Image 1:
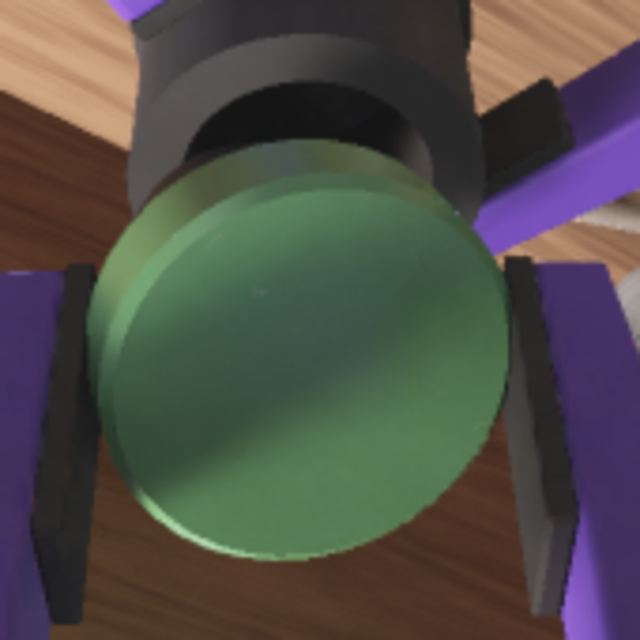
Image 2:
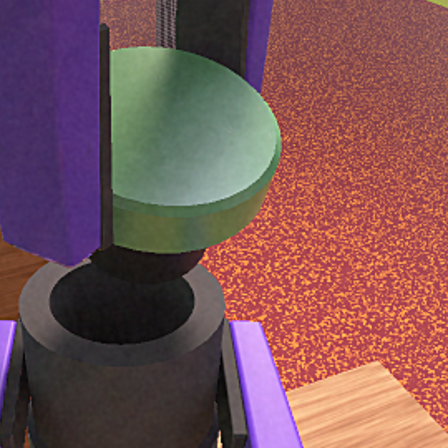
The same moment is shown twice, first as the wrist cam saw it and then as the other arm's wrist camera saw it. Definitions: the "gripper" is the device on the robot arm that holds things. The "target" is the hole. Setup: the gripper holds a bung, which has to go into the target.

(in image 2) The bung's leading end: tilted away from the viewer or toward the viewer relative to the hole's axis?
Away
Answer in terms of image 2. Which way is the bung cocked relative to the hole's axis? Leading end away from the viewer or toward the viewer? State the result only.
Away
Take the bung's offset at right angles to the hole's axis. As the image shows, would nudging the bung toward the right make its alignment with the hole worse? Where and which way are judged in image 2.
Yes
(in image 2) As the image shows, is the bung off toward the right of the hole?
Yes
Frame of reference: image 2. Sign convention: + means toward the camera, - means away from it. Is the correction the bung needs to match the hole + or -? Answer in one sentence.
The correction is +.
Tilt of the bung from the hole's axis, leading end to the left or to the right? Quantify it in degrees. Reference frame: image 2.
5 deg left
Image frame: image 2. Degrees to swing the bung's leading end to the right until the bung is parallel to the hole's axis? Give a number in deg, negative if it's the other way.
5
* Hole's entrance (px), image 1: [306, 185]
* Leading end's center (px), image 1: [241, 256]
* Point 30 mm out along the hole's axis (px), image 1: [312, 410]
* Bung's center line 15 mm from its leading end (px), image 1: [283, 325]
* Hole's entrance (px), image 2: [122, 297]
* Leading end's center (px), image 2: [142, 229]
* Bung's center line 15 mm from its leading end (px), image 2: [153, 168]
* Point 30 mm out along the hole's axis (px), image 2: [120, 131]
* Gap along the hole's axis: 0.010 m
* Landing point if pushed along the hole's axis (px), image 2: [142, 280]
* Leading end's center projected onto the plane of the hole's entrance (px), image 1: [243, 186]
